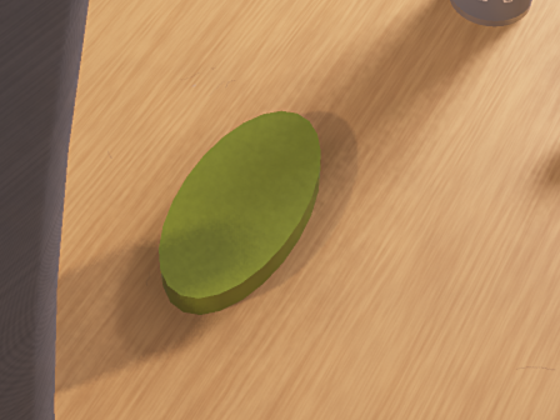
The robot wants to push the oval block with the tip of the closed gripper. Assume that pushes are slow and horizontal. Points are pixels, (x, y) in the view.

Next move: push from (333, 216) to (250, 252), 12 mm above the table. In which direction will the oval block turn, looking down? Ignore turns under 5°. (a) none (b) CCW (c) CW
c
